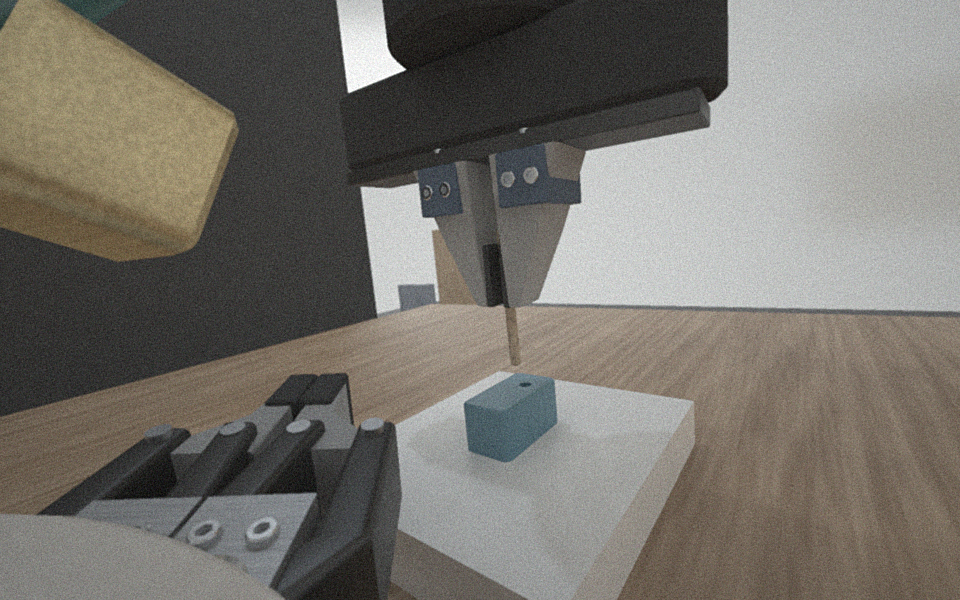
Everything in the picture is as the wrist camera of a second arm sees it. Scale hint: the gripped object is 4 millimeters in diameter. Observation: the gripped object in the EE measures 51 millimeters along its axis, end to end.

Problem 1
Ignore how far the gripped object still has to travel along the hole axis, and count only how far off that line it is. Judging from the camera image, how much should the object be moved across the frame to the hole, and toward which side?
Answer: 3 mm toward the right
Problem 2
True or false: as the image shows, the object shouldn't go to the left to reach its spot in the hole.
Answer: True
